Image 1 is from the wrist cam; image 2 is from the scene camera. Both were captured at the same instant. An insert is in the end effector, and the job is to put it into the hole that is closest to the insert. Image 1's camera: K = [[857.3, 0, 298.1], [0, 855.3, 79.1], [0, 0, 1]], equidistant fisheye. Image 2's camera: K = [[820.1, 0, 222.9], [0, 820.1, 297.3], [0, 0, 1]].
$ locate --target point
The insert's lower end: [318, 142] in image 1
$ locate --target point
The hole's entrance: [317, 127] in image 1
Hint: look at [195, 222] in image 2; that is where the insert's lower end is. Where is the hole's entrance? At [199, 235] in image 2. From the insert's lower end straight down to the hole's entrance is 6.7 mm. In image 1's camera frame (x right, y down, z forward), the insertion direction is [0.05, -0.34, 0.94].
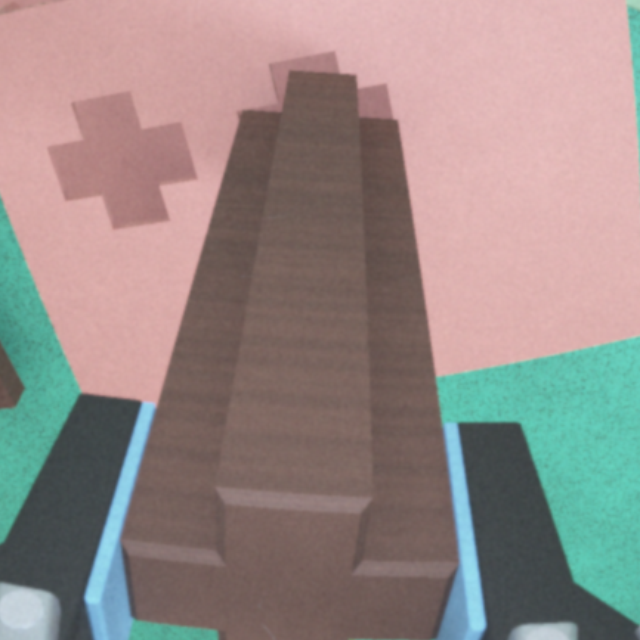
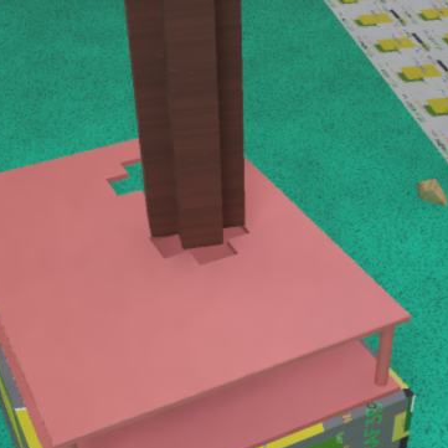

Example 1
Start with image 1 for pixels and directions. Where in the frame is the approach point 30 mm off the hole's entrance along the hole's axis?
[314, 179]

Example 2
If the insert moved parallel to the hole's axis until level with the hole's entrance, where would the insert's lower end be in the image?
[319, 132]

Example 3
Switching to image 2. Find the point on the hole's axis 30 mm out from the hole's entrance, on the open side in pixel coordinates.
[195, 171]

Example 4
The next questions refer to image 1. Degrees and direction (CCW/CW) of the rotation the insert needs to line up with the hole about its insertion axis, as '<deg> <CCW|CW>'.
15 CCW

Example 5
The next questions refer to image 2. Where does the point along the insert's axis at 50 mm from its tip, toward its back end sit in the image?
[188, 109]

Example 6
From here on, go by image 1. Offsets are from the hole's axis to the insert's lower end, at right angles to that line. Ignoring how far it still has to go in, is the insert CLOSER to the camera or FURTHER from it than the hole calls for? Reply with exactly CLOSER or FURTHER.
FURTHER

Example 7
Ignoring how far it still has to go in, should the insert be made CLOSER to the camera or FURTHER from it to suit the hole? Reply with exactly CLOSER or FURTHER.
CLOSER

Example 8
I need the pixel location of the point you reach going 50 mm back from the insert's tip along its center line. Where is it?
[311, 245]

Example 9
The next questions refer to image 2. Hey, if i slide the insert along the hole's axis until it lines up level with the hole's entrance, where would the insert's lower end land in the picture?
[196, 235]
